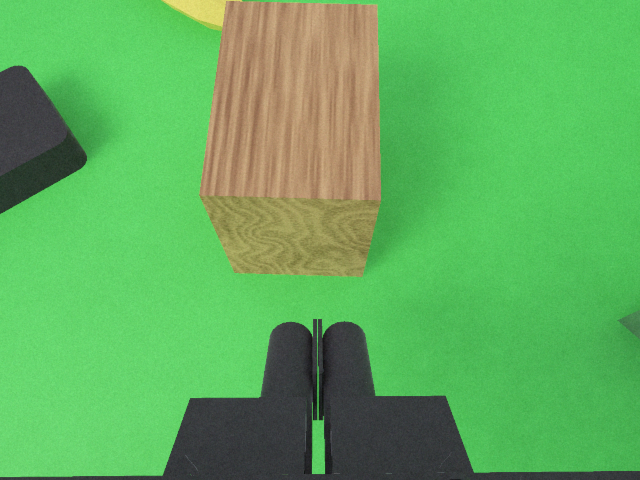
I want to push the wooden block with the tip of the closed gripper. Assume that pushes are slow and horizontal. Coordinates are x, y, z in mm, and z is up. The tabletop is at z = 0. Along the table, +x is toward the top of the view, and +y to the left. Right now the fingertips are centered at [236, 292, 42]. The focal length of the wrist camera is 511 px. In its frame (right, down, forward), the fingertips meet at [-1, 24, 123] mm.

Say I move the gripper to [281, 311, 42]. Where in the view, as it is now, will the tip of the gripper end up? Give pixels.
[249, 177]

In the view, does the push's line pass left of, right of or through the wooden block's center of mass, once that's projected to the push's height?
Left of it

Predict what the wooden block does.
It slides, and turns clockwise by about 15° (seen from above).

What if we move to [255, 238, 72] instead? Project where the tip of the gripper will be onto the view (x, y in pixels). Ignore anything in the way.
[587, 215]

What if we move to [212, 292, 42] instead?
[317, 450]

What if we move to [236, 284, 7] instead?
[346, 364]

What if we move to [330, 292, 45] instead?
[318, 33]

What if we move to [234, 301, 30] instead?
[282, 358]

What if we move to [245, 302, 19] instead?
[286, 326]
